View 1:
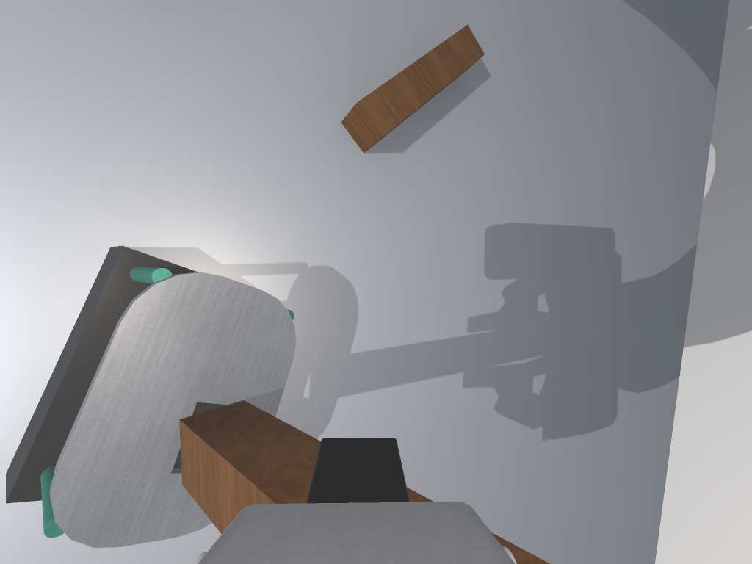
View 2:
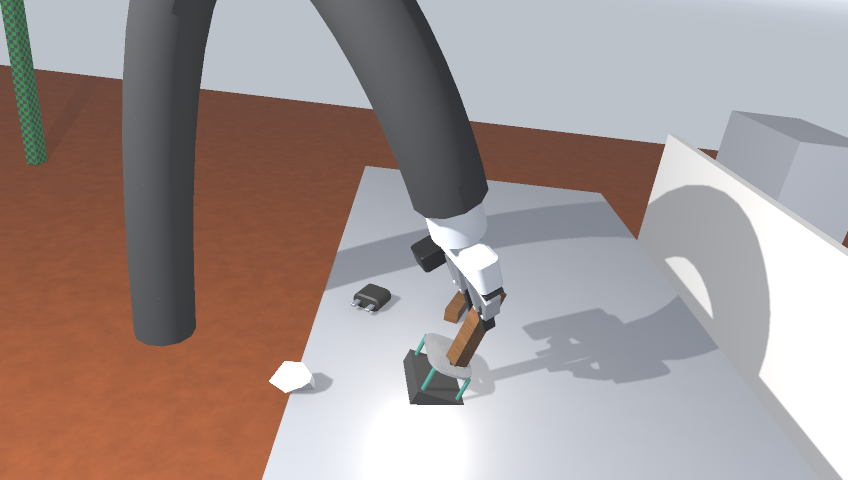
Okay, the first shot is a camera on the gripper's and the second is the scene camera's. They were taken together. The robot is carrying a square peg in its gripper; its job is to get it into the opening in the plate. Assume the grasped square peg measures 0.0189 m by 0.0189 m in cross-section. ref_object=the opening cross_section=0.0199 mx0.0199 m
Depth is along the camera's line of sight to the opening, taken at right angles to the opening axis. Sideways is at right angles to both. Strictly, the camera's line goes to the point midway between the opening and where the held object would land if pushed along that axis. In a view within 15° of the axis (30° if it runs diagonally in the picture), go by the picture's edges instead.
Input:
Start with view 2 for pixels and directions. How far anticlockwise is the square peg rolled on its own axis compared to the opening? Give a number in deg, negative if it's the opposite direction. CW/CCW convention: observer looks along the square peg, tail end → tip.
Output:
22
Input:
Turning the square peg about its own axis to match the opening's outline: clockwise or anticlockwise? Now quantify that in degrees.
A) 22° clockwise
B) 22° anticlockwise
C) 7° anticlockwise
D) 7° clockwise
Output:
A
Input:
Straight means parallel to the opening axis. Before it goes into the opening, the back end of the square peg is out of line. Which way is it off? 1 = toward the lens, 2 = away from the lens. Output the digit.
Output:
2
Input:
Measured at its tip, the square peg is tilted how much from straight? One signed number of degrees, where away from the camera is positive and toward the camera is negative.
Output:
-2°
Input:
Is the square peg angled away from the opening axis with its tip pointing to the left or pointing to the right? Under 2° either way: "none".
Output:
none
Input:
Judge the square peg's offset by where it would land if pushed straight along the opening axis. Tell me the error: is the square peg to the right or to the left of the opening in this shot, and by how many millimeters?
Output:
To the left, 0.7 millimeters
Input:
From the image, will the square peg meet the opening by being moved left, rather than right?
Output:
No
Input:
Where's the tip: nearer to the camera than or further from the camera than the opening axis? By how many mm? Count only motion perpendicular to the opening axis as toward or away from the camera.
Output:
Nearer, 0.8 mm
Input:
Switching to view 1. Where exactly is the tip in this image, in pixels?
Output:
(214, 439)
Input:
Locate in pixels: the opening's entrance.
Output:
(217, 437)
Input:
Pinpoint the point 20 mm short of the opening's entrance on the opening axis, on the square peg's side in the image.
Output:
(246, 464)
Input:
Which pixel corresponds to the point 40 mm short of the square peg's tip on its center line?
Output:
(285, 497)
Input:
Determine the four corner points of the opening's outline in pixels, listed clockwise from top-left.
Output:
(197, 402), (256, 407), (236, 470), (171, 473)
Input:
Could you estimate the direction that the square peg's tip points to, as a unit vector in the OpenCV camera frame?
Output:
[-0.73, 0.00, 0.69]
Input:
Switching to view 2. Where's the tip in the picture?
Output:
(456, 361)
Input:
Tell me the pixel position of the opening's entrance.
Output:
(456, 361)
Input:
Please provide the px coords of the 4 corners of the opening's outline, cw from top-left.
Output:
(447, 354), (462, 358), (465, 369), (450, 364)
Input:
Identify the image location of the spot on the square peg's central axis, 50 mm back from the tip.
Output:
(475, 325)
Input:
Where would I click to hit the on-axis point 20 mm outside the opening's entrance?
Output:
(464, 348)
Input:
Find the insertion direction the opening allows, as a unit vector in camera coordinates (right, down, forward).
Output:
[-0.42, 0.84, 0.34]
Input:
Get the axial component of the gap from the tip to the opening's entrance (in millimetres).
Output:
0.6 mm
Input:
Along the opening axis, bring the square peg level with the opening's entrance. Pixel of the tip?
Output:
(455, 361)
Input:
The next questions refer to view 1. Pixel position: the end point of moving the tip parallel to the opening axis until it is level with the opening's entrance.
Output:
(214, 439)
